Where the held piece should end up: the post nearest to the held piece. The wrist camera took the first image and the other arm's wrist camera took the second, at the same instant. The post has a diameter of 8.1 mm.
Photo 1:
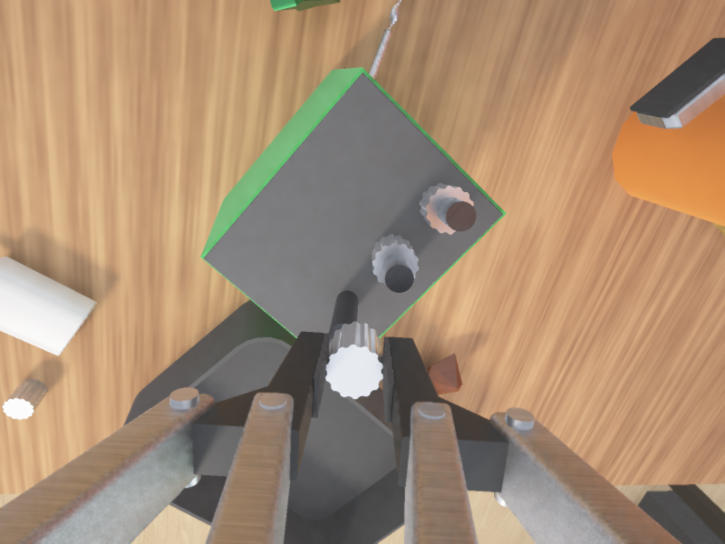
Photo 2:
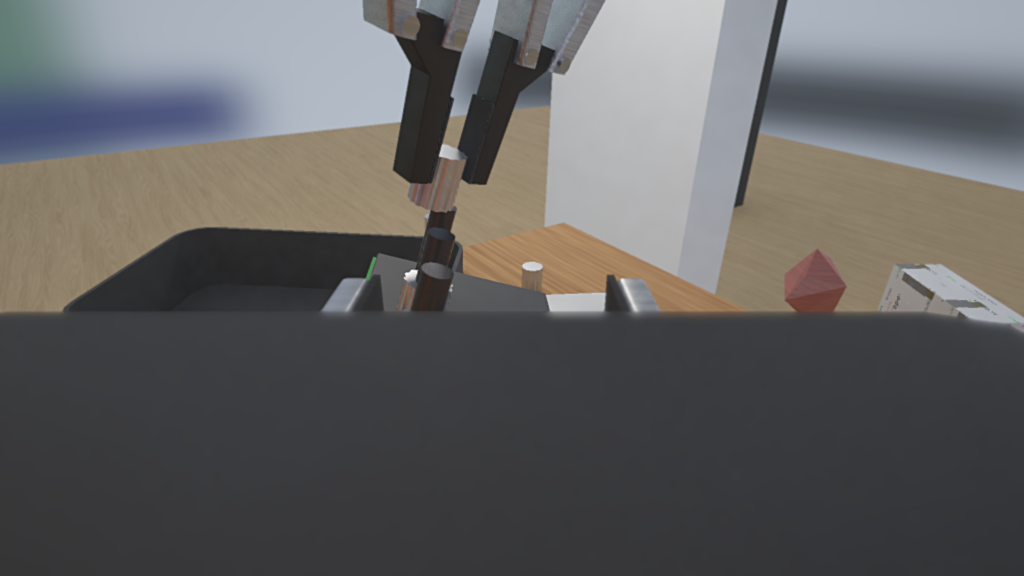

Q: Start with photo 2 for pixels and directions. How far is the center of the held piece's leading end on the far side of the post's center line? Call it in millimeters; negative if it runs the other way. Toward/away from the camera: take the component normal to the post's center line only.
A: -1.0

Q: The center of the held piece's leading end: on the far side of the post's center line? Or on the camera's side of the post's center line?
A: camera's side

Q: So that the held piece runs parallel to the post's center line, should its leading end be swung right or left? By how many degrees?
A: right, 1°

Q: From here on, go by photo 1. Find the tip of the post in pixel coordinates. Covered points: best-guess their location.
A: (342, 336)

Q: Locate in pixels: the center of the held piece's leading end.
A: (355, 345)

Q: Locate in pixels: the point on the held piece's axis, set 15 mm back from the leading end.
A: (354, 368)

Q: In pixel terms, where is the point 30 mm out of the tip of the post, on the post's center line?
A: (334, 390)

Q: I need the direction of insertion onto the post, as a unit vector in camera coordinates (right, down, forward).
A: [0.01, -0.25, 0.97]

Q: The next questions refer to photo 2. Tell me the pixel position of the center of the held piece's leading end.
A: (430, 201)

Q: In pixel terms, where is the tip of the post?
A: (444, 205)

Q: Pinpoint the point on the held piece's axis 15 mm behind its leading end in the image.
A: (442, 156)

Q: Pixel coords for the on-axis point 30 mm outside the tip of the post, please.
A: (469, 112)

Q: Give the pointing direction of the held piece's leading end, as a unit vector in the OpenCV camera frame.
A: [-0.31, 0.84, 0.44]

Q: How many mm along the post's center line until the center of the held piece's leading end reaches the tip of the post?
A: 0.3 mm

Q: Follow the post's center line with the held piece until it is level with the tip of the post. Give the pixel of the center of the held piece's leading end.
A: (430, 202)

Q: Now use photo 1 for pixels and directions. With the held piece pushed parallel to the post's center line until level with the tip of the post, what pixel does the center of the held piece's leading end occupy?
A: (355, 345)
